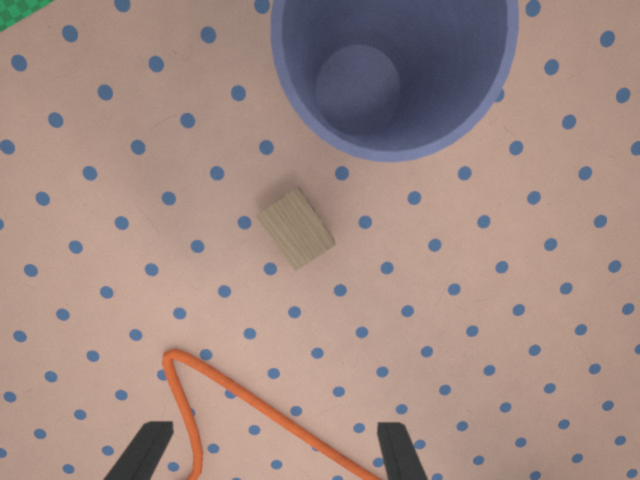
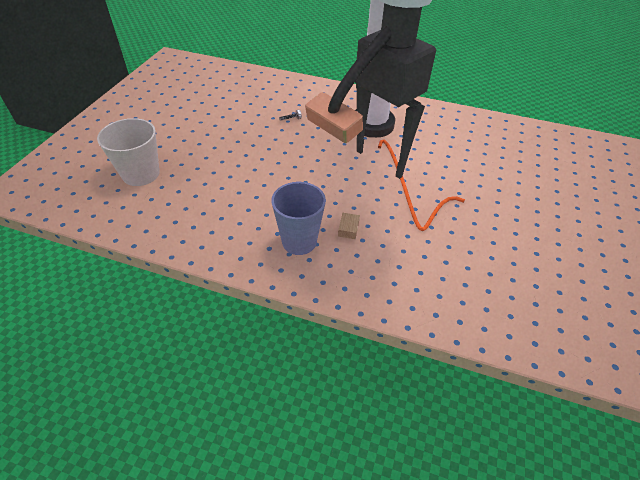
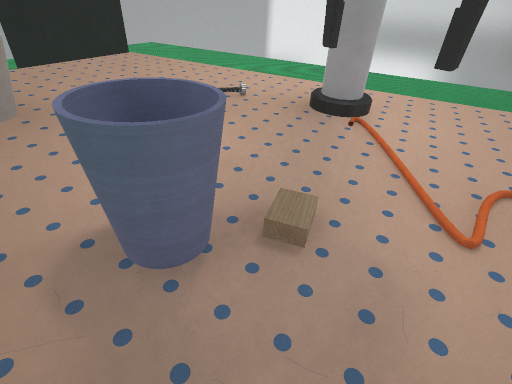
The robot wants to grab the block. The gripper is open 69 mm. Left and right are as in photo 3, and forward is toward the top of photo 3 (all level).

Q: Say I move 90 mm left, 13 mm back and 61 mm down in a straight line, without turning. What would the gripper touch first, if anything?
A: Nothing
